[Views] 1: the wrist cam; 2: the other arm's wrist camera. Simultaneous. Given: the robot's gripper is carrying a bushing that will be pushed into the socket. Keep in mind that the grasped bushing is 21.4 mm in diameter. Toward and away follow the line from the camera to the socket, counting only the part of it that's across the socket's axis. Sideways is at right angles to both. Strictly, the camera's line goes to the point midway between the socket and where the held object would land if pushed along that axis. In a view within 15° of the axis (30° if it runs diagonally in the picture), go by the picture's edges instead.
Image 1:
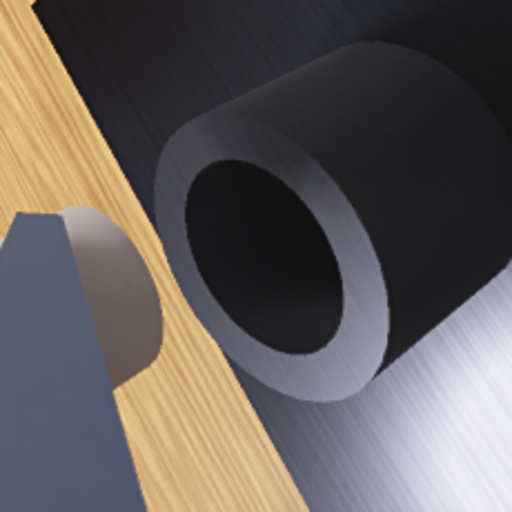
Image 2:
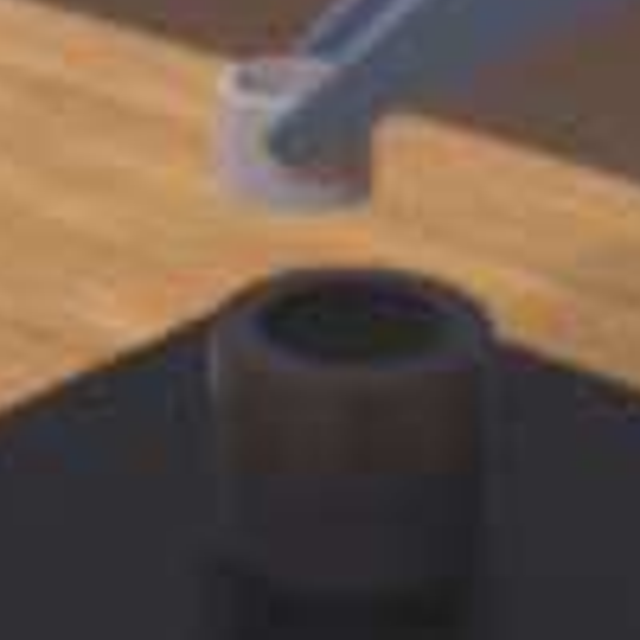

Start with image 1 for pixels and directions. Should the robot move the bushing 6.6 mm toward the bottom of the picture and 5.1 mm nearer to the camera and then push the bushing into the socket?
No. Swing the bushing's back end 2.6° further from the camera, pivoting on its leading end. Then make that move, and slide it straight in.
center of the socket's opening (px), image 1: [258, 256]
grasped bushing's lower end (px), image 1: [101, 288]
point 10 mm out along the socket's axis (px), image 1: [205, 290]
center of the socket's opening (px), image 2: [353, 322]
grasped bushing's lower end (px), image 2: [293, 187]
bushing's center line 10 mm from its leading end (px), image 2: [295, 116]
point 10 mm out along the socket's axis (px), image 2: [354, 255]
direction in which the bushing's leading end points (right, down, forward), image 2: [-0.03, 0.92, 0.39]
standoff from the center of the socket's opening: 19.9 mm
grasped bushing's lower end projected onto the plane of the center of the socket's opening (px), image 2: [293, 321]
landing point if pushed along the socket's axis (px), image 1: [211, 224]
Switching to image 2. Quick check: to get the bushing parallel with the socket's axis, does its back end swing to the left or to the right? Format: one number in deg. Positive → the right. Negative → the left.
-1.2
